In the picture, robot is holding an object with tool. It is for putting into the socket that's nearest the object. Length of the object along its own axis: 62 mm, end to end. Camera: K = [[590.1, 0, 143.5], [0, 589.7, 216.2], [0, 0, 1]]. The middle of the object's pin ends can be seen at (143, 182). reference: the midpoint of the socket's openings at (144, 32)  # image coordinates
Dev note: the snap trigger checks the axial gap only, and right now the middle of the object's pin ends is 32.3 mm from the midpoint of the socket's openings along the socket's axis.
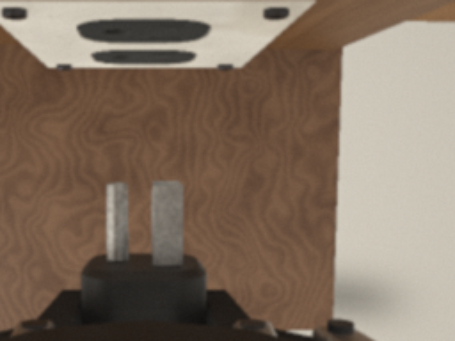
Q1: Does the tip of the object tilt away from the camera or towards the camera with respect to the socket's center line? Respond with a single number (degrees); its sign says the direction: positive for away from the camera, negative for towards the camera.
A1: 0

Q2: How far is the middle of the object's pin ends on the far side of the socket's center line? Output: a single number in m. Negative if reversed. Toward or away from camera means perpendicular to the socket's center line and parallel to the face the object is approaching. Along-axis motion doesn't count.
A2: 0.0000
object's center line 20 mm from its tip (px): (143, 271)
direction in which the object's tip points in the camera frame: [0.00, -0.99, -0.11]
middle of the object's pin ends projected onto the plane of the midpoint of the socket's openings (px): (143, 32)
